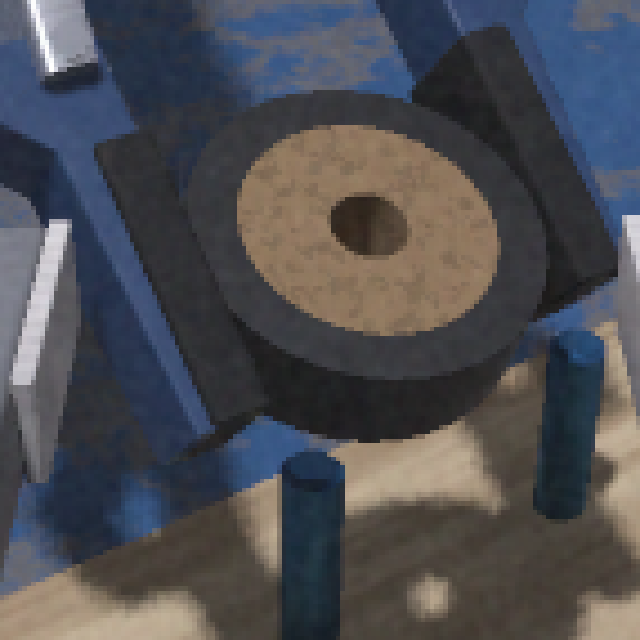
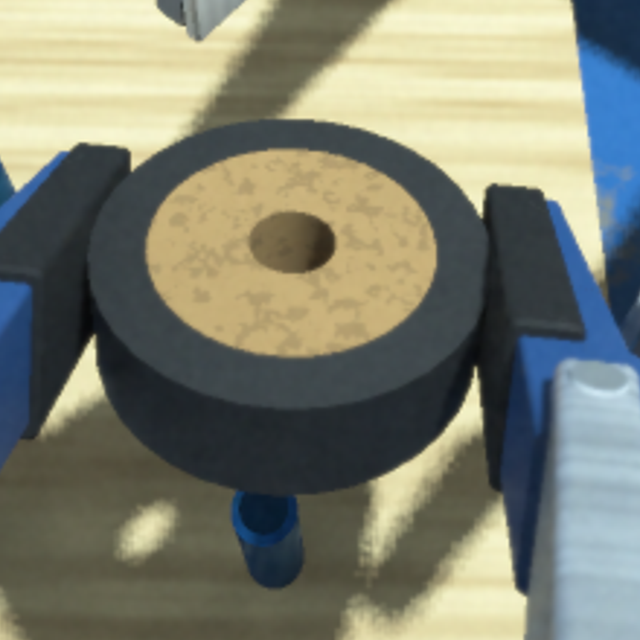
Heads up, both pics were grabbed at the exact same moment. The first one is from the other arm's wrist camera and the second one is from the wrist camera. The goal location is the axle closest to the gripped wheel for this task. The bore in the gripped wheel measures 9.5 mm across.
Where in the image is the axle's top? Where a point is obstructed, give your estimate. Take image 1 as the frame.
(312, 464)
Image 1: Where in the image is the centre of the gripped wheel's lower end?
(345, 296)
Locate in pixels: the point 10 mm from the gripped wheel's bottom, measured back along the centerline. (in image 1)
(362, 245)
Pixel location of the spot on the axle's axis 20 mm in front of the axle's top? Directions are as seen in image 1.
(315, 346)
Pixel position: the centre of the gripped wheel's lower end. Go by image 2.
(288, 329)
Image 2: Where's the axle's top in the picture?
(263, 507)
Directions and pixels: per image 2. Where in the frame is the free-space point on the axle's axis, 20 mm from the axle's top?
(254, 467)
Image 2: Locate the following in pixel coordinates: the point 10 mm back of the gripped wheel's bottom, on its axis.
(291, 266)
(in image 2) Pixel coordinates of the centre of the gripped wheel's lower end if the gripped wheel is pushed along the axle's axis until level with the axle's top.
(298, 423)
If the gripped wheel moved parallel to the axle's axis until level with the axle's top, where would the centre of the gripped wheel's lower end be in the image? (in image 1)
(338, 518)
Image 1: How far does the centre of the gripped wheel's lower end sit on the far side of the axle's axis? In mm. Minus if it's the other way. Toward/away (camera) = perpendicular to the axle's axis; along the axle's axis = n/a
-11
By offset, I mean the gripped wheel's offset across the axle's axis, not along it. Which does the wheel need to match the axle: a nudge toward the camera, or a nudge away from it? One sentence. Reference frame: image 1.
It needs a nudge away from the camera.
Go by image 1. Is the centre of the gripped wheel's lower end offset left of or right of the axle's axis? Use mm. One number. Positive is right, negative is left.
+4
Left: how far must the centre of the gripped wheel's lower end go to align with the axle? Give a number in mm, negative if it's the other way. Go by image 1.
+4
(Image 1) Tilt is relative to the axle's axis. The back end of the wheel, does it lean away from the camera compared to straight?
No
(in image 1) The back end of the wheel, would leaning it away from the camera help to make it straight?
Yes
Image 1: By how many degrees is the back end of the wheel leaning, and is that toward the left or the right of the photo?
10.7°, toward the right.
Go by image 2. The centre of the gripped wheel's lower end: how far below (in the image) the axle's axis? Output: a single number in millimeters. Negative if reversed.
-11
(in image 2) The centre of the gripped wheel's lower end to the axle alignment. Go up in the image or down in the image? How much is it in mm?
11 mm down
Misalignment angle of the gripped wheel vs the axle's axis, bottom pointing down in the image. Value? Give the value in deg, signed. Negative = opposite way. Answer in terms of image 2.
+21.3
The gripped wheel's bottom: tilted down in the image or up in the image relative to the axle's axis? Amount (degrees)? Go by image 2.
21.3° down
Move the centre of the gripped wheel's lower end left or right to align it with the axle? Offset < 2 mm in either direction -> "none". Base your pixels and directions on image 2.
left
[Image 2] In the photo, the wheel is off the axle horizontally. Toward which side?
The right side
